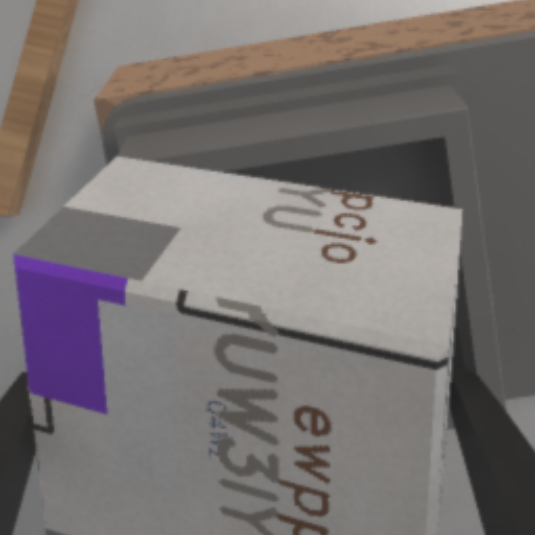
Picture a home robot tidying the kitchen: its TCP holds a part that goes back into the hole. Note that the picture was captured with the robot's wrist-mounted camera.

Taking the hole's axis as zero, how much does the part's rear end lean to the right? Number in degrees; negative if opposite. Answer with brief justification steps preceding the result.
Leading end at (279, 327)
20 mm back along its center line: (233, 435)
If it were straight, that would be at (283, 429)
The difference has a component of 50.6 px to the left
At about 8.16 px/mm, that's 50.6 / 8.16 = 6.2 mm
Its rear end leans asin(6.2 / 20) = 18° that way, so its leading end points to the right
Answer: -18
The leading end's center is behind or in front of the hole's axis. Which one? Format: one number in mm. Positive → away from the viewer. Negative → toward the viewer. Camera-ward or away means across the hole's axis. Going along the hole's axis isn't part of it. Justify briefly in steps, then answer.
Leading end at (279, 327), hole at (316, 297)
Gap along the axis ≈ 17.7 mm
Pushed straight in, it lands at (276, 263)
Its miss has a component of 36.5 px toward the viewer
Scale that way ≈ 5.3 px/mm
Offset = 36.5 / 5.3 = 6.9 mm
Answer: -6.9
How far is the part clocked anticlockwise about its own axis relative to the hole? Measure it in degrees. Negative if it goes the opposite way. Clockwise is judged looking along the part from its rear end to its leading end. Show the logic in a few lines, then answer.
Across its leading end, its midline runs from (135, 295) to (444, 363)
Matched to the hole, that would run from (138, 318) to (443, 337)
So it's rolled about 10° clockwise
Answer: -10
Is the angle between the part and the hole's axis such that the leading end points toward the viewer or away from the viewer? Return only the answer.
Toward
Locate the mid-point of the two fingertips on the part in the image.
(248, 383)
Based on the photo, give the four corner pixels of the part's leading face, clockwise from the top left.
(126, 160), (454, 211), (434, 497), (143, 417)
